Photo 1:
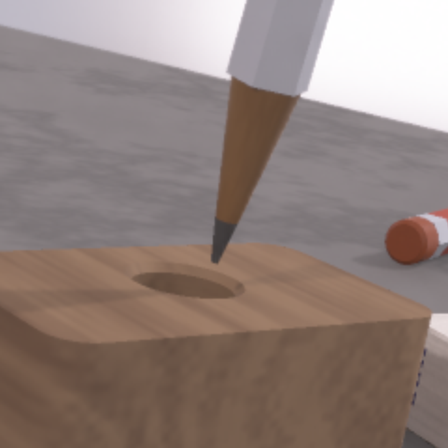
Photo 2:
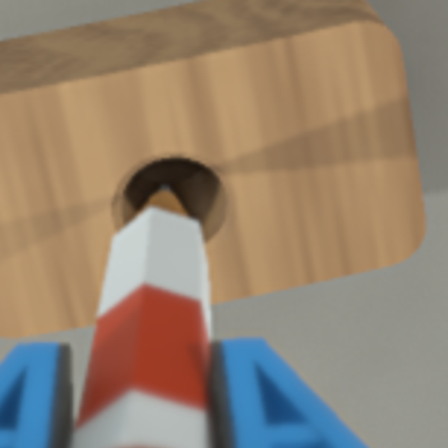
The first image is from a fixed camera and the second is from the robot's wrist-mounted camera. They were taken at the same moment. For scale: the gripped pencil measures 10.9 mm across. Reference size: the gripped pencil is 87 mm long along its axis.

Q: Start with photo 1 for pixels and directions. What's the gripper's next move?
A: Swing the gripped pencil's tail end 6 degrees left and 5 degrees away from the camera, pivoting on its leading end. Shift the gripped pencil 3.6 mm left and 3.4 mm away from the camera. Then push it straight in.
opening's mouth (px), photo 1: (184, 279)
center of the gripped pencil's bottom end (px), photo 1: (214, 262)
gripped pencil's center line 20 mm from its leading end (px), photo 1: (256, 119)
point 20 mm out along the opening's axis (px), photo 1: (209, 135)
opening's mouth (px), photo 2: (174, 209)
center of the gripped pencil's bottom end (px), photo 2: (164, 189)
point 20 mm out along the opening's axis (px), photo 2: (180, 278)
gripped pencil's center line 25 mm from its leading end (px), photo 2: (160, 252)
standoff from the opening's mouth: 4.0 mm
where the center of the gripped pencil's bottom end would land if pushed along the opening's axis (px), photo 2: (163, 177)
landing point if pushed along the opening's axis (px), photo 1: (209, 290)
